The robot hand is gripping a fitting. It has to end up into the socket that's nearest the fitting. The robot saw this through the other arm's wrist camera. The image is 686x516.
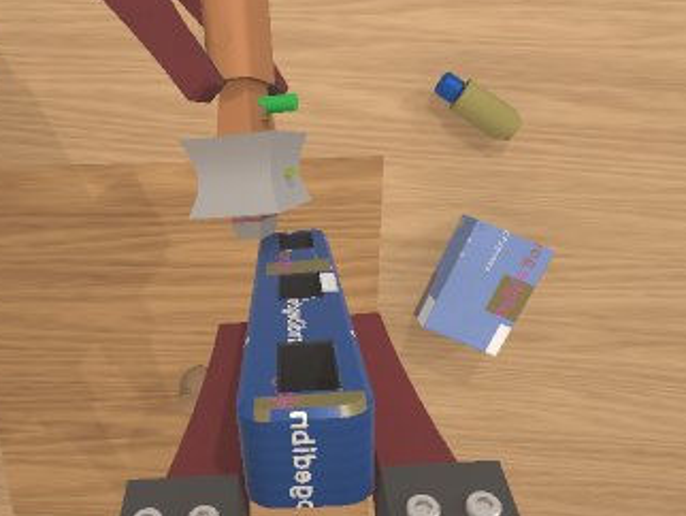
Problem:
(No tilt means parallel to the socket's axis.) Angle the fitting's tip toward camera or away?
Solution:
away

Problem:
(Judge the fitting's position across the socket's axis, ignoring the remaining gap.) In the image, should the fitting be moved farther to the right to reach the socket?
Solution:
Yes

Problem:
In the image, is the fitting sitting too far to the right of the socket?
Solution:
No

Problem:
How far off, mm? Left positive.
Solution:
10.6 mm
